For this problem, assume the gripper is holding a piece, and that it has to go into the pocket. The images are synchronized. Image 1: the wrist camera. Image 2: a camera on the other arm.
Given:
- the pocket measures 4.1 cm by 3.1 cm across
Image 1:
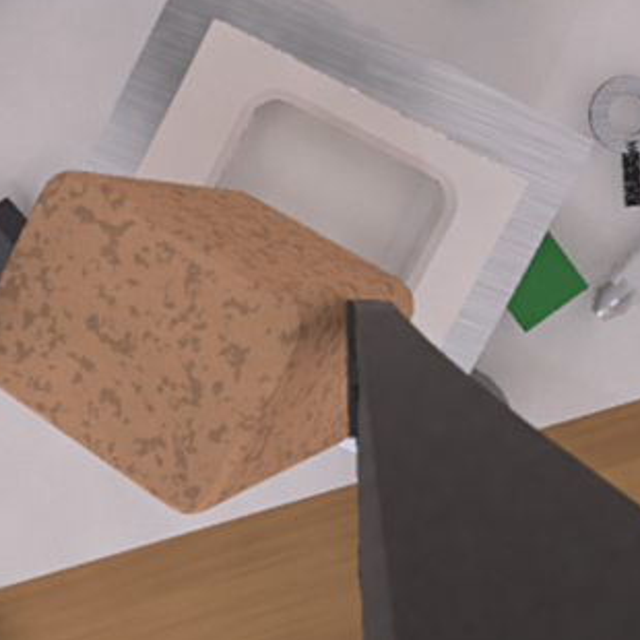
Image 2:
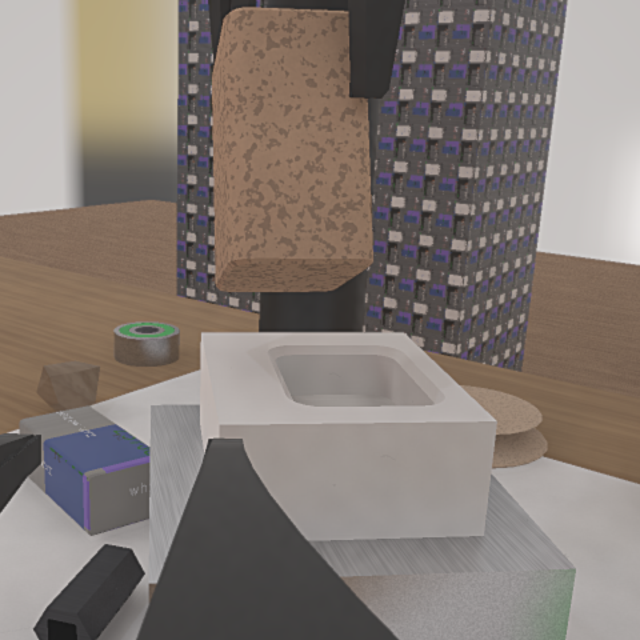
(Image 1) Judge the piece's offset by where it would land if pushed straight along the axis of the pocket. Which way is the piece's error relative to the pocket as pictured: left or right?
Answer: Left
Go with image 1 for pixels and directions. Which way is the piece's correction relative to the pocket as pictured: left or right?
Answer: Right
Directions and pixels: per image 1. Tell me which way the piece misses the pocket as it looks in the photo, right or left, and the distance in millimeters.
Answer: Left, 6.2 millimeters
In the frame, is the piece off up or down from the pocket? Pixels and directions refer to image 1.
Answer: down
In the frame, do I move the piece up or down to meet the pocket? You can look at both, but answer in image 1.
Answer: up
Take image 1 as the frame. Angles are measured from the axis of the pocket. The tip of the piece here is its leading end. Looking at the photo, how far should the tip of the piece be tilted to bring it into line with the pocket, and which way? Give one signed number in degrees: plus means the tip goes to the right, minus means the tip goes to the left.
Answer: -19.1°
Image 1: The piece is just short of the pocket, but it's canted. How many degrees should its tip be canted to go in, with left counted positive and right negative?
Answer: +19.1°
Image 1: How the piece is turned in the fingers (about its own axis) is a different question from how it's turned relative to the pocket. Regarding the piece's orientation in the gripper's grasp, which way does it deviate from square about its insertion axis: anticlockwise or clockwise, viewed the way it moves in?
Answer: Clockwise
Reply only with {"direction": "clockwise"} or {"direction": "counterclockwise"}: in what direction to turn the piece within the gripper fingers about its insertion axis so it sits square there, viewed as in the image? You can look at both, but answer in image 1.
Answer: {"direction": "counterclockwise"}
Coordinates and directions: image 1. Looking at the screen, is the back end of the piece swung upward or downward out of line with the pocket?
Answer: upward
